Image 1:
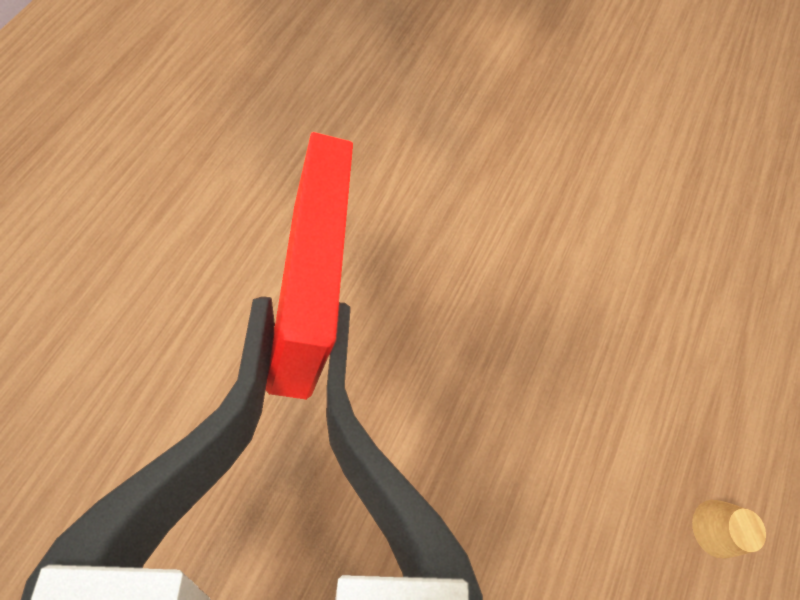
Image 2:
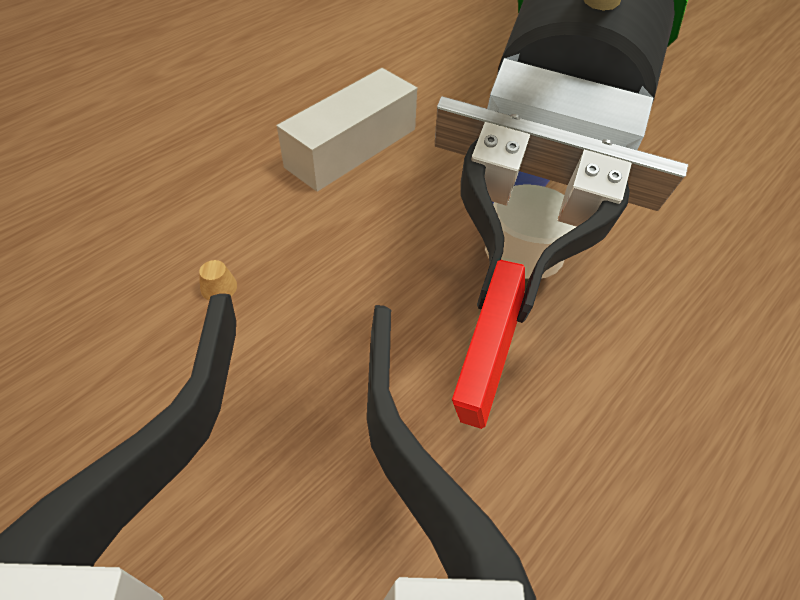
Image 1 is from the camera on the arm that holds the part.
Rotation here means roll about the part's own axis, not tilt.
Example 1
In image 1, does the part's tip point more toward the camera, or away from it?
away

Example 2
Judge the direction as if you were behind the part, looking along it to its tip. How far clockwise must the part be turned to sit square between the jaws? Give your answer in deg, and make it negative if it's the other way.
-11

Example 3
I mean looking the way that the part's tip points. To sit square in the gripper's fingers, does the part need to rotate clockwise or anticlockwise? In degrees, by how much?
anticlockwise, 11 degrees

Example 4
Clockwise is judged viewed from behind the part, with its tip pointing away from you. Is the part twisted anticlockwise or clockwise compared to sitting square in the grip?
clockwise

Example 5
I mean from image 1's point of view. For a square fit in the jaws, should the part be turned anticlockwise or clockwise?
anticlockwise
